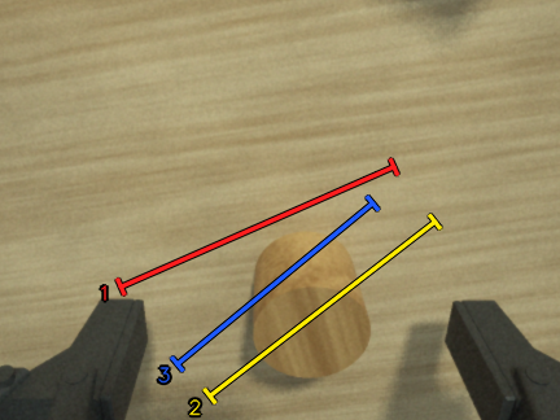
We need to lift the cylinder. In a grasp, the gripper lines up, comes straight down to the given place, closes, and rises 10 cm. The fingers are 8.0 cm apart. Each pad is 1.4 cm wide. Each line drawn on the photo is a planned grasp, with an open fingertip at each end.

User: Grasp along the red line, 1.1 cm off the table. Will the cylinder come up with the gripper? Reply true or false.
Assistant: false
